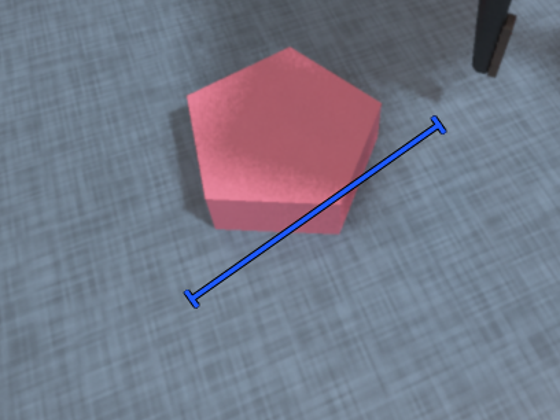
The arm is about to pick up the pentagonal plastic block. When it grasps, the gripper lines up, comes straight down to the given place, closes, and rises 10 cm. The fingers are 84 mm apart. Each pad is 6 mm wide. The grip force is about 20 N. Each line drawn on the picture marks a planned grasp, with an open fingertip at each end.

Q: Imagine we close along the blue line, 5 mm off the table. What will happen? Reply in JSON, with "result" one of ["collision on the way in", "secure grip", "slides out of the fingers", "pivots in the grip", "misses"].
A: {"result": "slides out of the fingers"}
